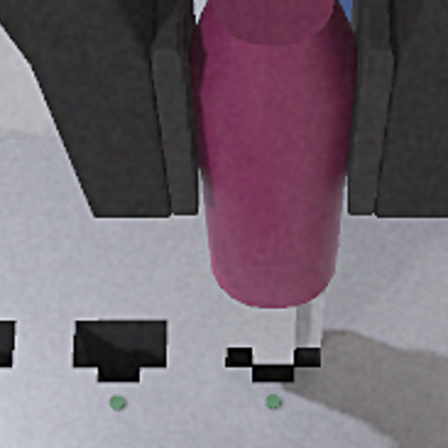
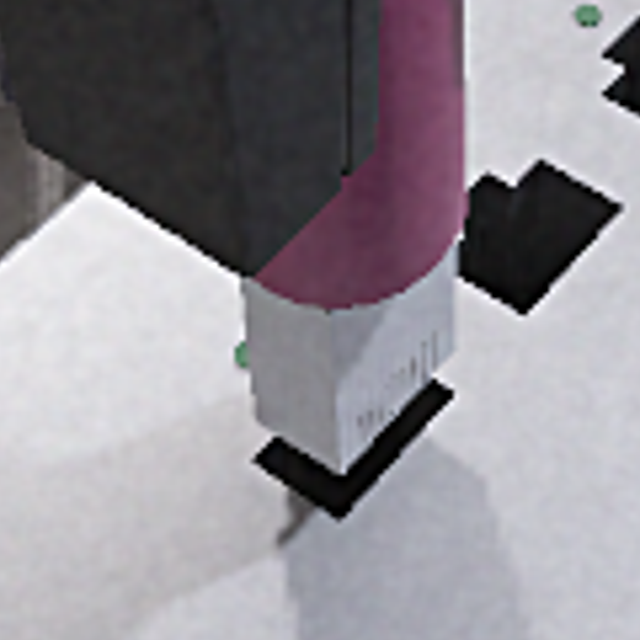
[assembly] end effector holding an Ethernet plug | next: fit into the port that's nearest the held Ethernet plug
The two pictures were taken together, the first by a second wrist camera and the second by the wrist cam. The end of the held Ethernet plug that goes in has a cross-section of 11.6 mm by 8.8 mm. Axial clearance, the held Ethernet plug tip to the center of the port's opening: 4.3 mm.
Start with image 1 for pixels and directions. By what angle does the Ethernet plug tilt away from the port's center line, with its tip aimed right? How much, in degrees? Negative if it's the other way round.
0

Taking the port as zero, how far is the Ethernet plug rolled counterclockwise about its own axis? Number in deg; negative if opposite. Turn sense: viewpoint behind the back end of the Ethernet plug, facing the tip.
0

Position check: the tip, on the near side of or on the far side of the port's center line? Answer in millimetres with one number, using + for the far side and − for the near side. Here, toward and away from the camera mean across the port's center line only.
+0.1

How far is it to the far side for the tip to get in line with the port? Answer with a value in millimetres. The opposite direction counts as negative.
-0.1
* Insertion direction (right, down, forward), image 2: [-0.03, 0.74, 0.67]
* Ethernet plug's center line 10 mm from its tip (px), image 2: [350, 278]
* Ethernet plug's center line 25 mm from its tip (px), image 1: [273, 206]
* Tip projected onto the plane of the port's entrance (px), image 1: [273, 342]
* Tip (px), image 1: [273, 323]
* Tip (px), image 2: [357, 387]
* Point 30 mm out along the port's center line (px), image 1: [270, 186]
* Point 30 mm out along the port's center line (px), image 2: [368, 98]
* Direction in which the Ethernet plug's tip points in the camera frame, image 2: [0.04, 0.76, 0.65]
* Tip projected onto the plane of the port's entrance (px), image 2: [355, 428]
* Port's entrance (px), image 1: [273, 343]

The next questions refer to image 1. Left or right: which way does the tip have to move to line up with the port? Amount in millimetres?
Left, 0.1 mm

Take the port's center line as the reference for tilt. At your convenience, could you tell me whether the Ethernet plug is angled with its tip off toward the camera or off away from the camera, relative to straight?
Away

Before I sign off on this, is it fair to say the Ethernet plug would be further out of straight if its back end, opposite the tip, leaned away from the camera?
No
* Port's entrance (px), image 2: [354, 426]

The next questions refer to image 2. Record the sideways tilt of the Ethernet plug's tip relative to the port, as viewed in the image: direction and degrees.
Right, 4°

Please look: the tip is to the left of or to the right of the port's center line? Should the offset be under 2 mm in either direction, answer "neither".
neither
